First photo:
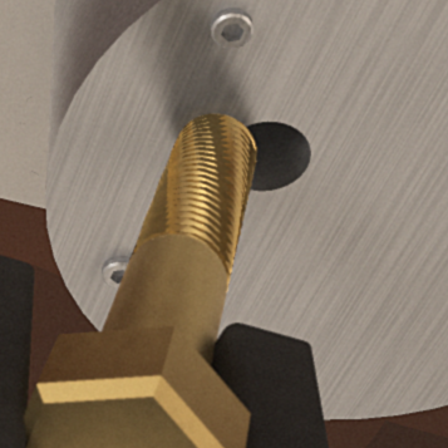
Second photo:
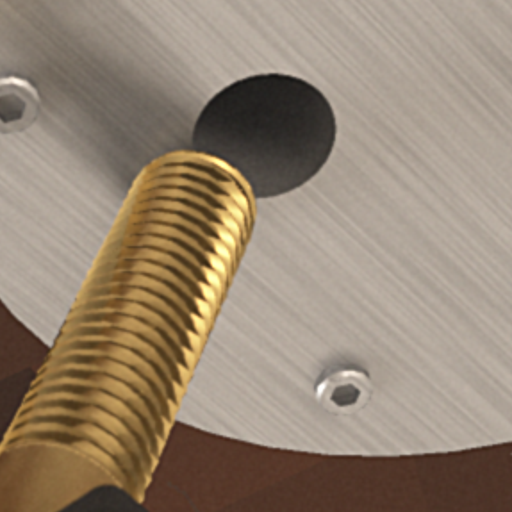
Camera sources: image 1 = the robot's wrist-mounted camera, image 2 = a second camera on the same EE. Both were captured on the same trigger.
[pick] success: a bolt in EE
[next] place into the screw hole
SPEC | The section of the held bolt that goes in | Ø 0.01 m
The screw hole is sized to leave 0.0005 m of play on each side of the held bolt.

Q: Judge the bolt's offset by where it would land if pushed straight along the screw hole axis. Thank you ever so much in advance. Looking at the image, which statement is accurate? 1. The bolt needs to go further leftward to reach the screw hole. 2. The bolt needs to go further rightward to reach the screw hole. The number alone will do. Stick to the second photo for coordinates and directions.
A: 2
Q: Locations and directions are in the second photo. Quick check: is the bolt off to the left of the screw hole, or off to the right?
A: It's off to the left.
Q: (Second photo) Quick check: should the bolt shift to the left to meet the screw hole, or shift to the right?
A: It should shift to the right.
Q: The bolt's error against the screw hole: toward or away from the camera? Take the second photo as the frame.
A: Away
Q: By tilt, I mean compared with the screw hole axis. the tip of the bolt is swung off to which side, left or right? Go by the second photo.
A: right
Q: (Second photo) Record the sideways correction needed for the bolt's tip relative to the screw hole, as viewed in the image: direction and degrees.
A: Left, 21°
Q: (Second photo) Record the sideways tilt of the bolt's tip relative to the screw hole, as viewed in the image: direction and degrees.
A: Right, 21°
